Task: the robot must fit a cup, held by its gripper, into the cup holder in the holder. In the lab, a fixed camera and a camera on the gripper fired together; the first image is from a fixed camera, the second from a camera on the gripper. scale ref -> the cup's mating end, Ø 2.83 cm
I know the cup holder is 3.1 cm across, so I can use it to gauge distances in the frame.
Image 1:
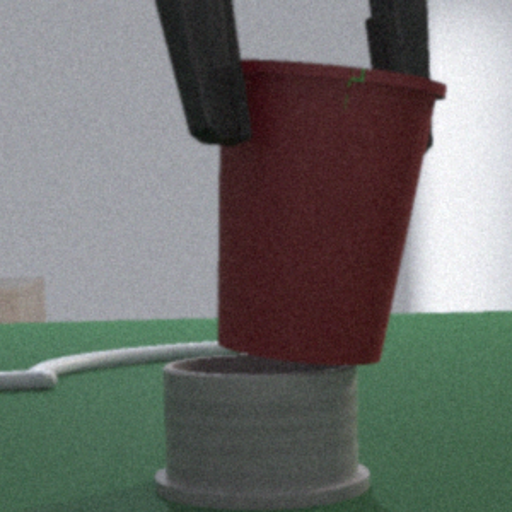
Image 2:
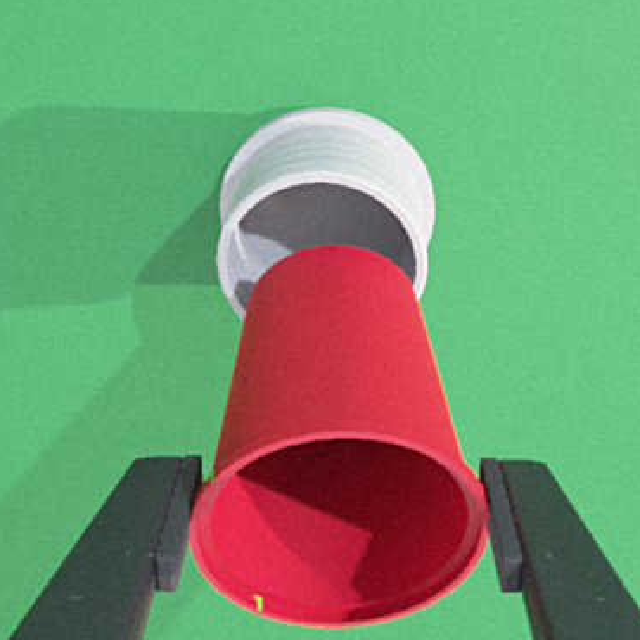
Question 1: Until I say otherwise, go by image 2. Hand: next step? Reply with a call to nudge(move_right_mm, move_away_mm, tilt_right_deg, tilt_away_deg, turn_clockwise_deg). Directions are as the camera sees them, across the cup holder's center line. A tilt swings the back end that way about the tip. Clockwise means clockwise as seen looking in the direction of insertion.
nudge(-2.5, -7.3, -4, -6, 0)
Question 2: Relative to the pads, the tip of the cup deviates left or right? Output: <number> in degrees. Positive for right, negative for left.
-2
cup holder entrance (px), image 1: x=259, y=363
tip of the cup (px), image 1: x=298, y=350
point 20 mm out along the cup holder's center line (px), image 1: x=257, y=249
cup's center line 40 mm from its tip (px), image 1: x=324, y=114
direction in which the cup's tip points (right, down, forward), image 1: [-0.10, 0.98, 0.18]
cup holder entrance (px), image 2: x=321, y=268
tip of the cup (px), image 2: x=333, y=315
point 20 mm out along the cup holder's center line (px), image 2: x=315, y=336
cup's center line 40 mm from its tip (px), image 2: x=339, y=500
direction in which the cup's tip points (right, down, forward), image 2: [-0.07, -0.62, 0.78]
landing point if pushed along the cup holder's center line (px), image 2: x=333, y=307
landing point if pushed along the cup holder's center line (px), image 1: x=298, y=365
